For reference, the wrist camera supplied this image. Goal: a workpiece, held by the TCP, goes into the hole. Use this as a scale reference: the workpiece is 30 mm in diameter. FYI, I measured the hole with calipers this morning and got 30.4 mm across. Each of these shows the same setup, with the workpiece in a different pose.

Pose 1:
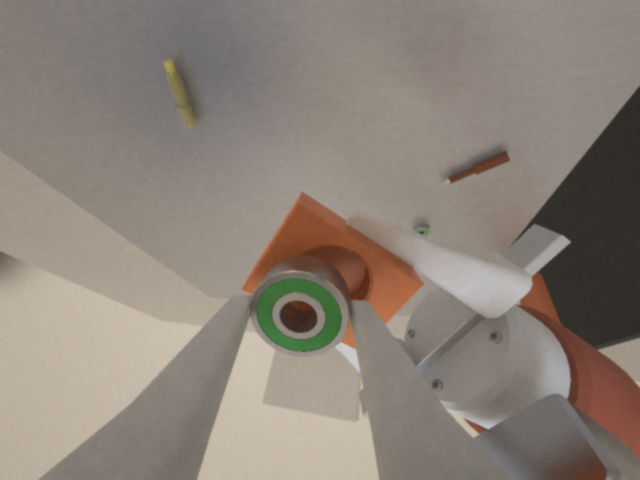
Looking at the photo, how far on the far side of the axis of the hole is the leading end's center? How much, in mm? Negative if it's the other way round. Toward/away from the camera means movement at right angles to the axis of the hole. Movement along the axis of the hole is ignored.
0

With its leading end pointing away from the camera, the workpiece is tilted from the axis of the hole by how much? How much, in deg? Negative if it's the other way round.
2.7

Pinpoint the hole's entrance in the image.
(328, 285)

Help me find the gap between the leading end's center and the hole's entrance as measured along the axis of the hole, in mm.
7

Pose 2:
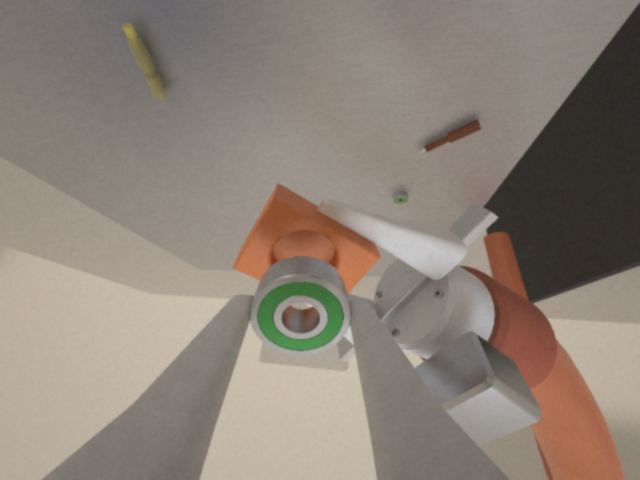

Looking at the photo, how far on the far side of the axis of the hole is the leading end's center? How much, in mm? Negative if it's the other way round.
-6

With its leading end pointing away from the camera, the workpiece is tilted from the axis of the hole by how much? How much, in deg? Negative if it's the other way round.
6.8

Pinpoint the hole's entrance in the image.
(304, 261)

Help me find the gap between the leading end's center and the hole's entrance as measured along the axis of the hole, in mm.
28

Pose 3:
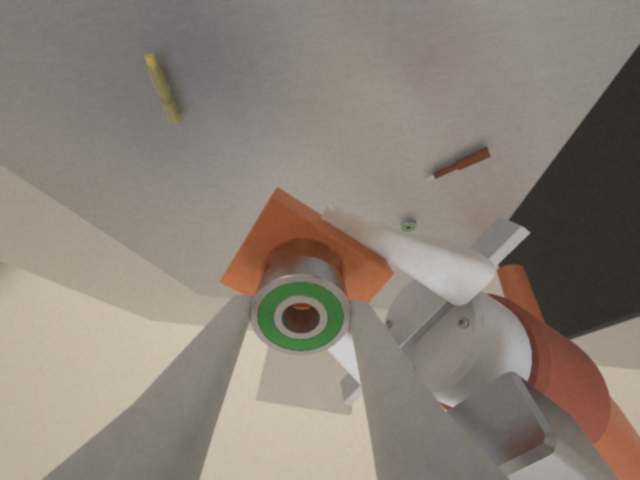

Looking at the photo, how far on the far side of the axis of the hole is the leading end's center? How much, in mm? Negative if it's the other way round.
0

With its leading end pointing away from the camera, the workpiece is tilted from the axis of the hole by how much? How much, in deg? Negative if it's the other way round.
-0.2

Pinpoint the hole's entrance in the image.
(303, 277)

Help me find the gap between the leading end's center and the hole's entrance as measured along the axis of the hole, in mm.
12

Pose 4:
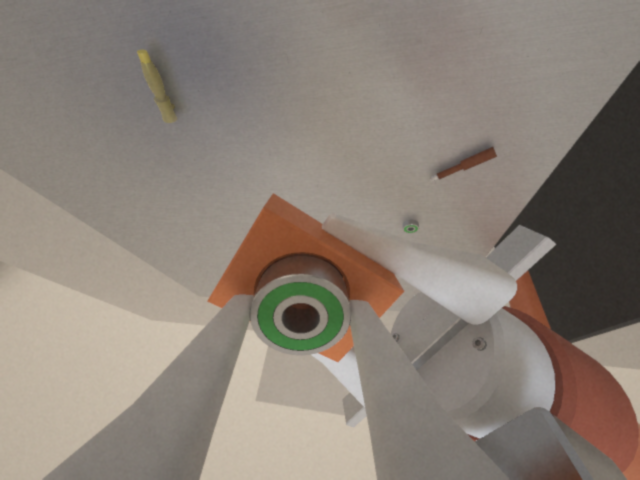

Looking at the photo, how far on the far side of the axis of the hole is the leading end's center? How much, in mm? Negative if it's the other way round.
0

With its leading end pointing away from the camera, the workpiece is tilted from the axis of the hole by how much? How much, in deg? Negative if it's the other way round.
0.0

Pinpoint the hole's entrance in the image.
(302, 295)

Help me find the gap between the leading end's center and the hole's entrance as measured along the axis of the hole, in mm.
0

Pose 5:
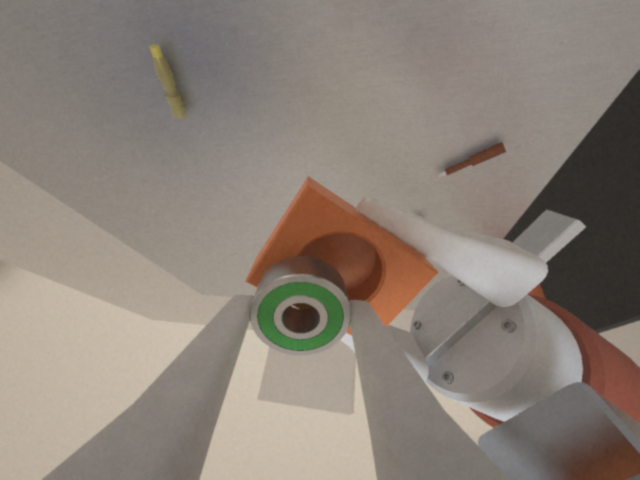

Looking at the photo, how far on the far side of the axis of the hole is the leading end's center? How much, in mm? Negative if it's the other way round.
5

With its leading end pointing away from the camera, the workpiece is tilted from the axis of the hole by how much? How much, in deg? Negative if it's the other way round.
0.0

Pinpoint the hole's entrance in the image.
(339, 275)

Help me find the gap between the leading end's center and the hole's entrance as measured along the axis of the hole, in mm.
3

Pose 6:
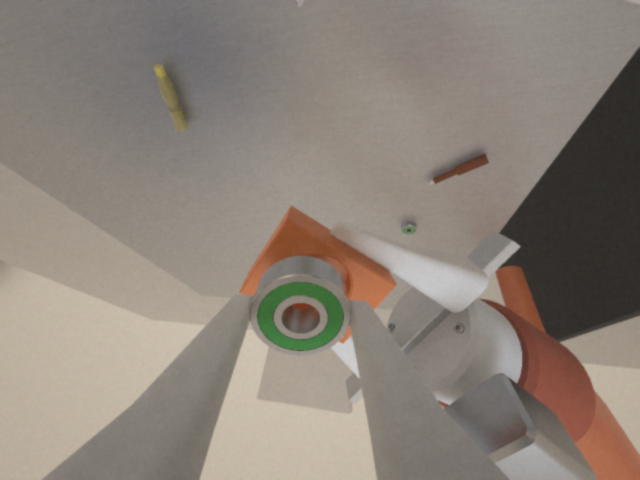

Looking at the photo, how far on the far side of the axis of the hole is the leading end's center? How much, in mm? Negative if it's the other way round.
-9

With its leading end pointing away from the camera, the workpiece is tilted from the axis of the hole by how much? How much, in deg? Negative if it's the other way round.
0.0

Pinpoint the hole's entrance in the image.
(315, 287)

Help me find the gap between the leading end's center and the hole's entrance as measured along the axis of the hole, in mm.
19

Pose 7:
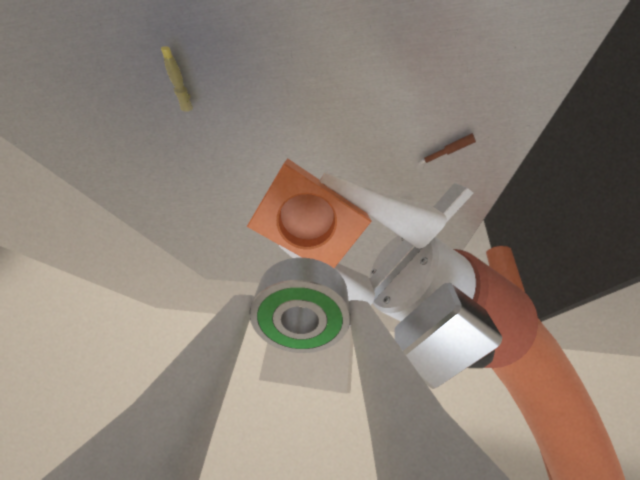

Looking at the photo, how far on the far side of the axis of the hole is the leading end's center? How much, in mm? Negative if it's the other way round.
5

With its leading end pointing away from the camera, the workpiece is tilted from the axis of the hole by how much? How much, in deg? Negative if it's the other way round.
-4.0

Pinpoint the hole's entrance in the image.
(306, 222)

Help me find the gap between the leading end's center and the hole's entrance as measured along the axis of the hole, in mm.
55

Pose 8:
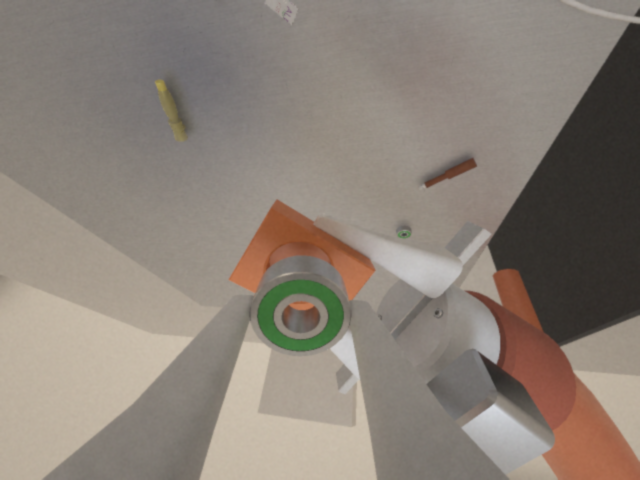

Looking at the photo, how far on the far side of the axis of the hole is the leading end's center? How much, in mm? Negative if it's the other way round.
-7

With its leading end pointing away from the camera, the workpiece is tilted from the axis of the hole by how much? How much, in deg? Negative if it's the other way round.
0.2

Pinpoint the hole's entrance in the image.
(299, 273)

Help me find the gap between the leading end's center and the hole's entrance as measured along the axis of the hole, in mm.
28
